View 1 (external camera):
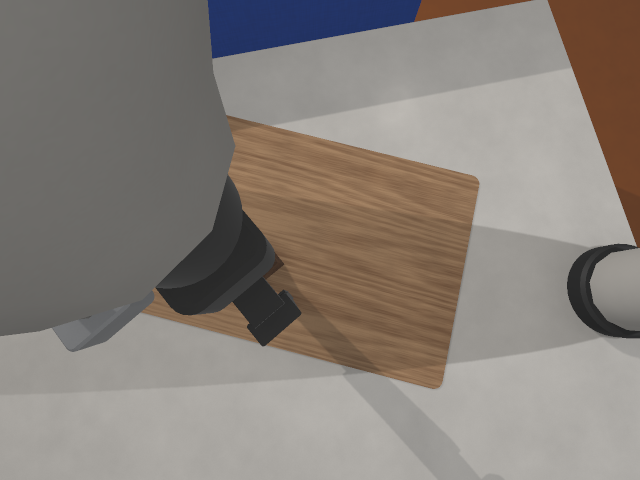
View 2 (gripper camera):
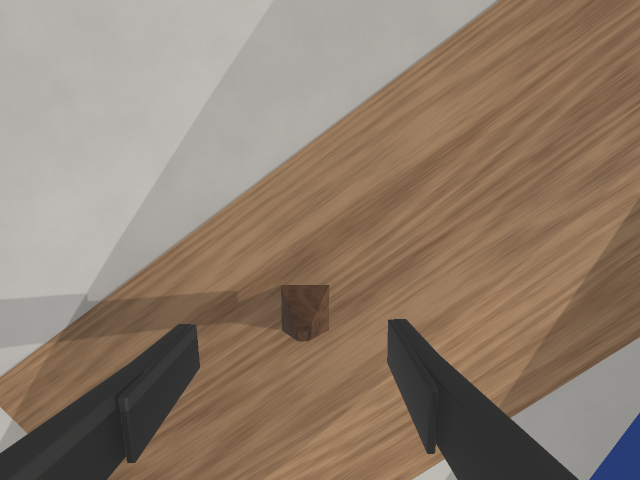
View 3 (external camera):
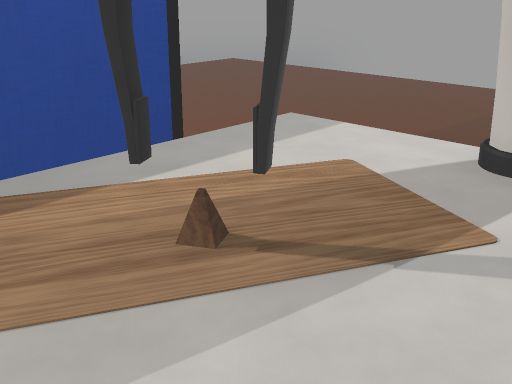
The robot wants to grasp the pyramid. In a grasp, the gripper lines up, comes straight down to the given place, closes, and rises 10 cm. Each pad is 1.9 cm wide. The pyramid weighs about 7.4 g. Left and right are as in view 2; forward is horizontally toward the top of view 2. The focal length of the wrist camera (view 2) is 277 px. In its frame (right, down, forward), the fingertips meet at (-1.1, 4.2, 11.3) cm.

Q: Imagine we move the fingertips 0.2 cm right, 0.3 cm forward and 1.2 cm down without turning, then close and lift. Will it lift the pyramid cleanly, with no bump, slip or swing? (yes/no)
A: no

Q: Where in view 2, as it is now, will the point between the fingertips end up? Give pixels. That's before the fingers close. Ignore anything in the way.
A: (300, 324)
